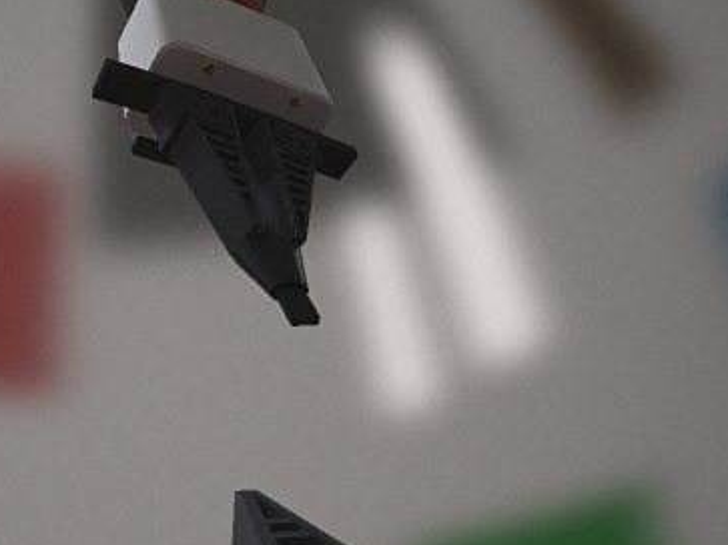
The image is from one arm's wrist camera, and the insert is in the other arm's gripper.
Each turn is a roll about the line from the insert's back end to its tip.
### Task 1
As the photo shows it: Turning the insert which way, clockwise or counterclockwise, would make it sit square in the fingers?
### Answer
clockwise

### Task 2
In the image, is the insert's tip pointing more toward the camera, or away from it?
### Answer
toward
